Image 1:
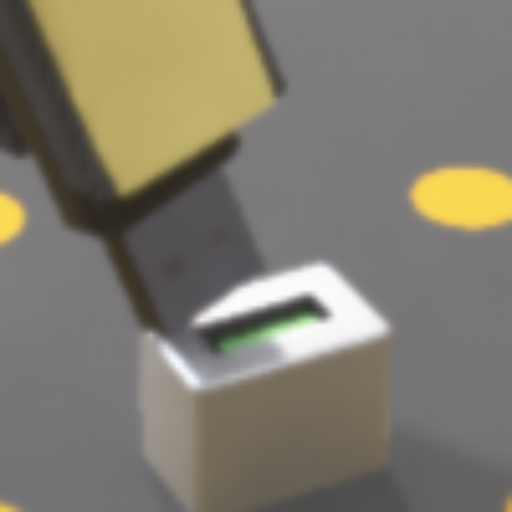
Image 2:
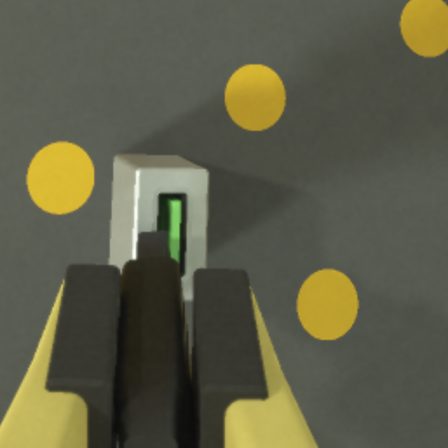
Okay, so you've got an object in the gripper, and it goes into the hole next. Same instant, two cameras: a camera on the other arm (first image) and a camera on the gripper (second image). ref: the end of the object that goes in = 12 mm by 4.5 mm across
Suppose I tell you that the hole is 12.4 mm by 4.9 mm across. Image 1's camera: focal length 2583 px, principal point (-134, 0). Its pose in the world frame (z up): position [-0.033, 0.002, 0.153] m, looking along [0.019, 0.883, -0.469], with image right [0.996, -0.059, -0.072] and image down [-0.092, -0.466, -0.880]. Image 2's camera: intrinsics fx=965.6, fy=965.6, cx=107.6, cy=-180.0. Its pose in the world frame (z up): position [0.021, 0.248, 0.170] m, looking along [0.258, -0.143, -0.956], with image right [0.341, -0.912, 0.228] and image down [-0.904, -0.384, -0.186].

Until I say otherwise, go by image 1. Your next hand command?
Swing the object's tail end 21° to the right and 6° toward the viewer, pivoting on its leading end. Twist it 11° clockwise, as seen from its tail end. Move the object 5 mm to the right. Then slide it straight in.

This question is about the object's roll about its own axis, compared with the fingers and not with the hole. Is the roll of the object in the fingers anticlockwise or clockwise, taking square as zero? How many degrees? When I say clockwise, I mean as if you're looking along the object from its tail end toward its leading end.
7° anticlockwise

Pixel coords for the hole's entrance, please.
(264, 322)

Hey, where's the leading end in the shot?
(204, 301)

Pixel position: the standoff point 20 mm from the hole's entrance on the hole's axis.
(264, 132)

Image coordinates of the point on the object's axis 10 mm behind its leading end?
(163, 207)

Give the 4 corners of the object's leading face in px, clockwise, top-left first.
(140, 332), (239, 261), (268, 270), (168, 342)

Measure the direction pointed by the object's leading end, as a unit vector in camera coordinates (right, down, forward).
[0.41, 0.87, 0.29]

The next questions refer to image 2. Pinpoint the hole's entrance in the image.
(171, 234)

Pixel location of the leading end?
(156, 268)

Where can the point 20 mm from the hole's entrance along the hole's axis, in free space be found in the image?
(214, 267)

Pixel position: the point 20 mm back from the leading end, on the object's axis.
(156, 347)

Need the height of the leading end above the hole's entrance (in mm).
2

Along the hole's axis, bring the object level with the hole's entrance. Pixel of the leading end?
(153, 265)

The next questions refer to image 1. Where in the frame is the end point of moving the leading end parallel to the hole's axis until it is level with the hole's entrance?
(205, 318)

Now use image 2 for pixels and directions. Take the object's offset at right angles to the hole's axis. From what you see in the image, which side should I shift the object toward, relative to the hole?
The right

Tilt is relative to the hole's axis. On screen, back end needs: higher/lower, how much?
Higher, 14°

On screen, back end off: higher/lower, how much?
Lower, 14°
